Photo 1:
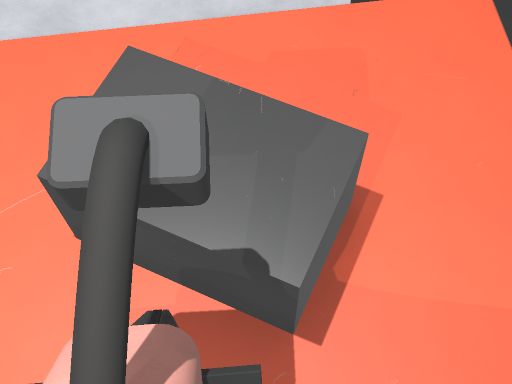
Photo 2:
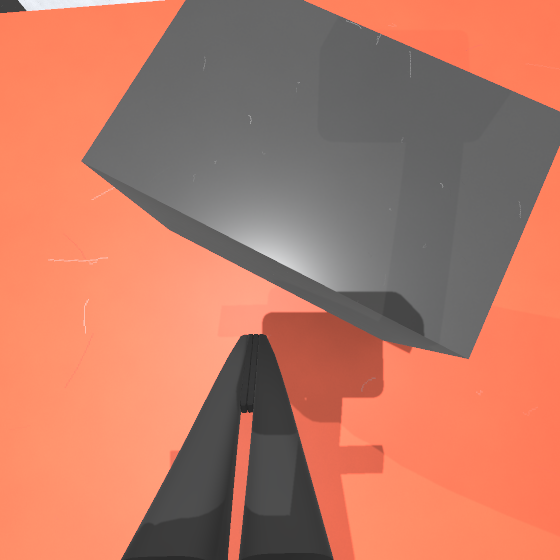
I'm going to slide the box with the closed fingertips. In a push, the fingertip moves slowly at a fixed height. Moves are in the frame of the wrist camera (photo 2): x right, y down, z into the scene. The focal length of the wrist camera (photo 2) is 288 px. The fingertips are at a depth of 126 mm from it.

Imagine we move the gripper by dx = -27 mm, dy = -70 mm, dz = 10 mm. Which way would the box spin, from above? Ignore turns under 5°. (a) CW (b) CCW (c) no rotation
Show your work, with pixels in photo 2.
The push goes from (253, 337) to (199, 185).
In photo 2, it goes mostly up.
The center of mass is at (314, 189).
The push's line passes left of the center of mass.
Pushing up, left of the center of mass, turns it clockwise.
Answer: a

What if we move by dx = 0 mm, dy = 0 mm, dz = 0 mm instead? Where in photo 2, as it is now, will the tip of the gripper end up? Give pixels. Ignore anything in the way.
(253, 337)

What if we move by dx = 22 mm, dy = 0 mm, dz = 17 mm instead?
(302, 330)

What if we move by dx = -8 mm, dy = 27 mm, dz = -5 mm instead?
(233, 404)

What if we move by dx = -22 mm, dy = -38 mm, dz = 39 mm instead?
(221, 258)

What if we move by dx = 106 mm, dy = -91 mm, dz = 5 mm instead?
(489, 134)
